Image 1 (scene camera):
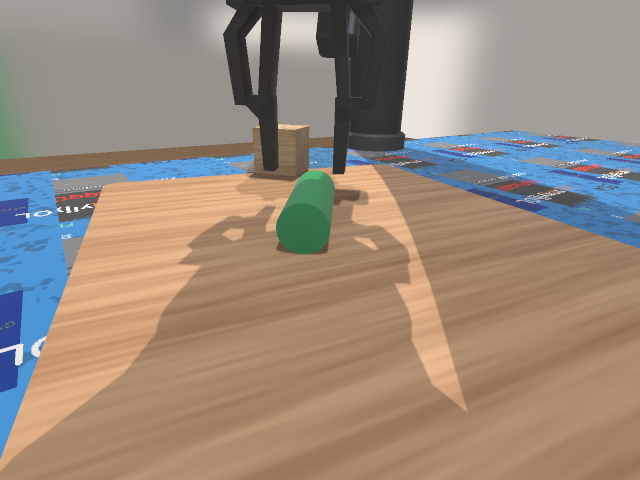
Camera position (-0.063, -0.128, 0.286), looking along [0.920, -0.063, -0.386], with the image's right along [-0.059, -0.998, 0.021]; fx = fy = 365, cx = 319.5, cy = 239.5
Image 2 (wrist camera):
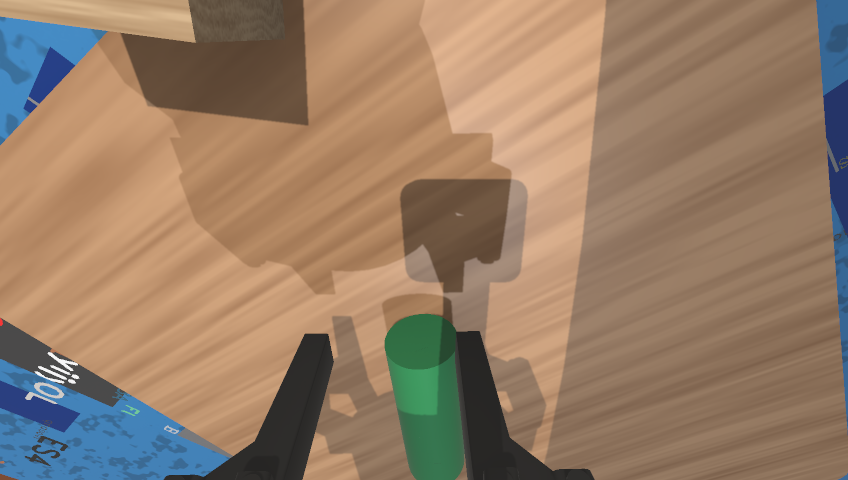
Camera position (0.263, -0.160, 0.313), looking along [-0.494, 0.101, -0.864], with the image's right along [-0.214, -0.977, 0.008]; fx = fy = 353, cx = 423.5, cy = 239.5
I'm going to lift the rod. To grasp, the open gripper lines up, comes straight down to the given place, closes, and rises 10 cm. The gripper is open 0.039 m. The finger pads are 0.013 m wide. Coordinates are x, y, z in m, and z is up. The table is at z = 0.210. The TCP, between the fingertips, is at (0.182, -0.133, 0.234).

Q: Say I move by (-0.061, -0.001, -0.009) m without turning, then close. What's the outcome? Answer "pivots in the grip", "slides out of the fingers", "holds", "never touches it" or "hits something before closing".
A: holds
